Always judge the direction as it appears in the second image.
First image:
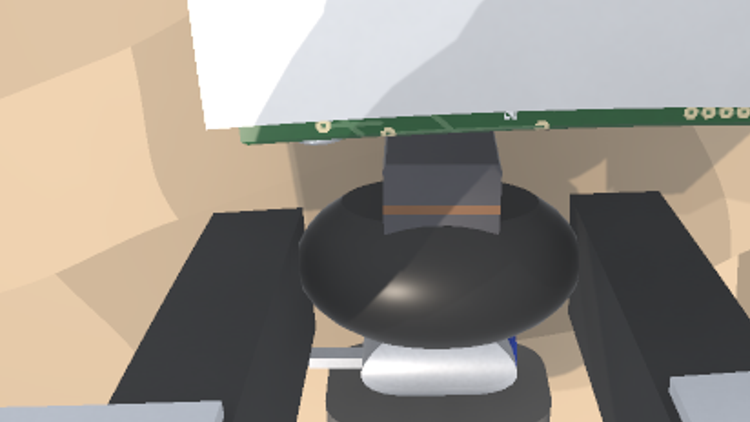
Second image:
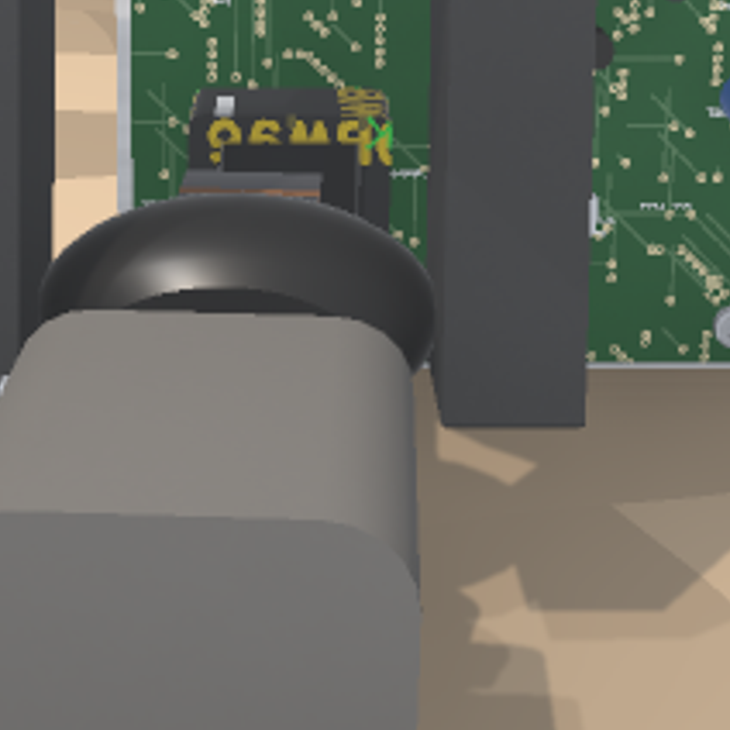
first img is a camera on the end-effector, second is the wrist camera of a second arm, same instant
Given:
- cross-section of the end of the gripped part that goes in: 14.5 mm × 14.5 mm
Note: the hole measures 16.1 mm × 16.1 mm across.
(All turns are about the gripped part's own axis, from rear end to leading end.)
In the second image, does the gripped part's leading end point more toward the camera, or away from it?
Away
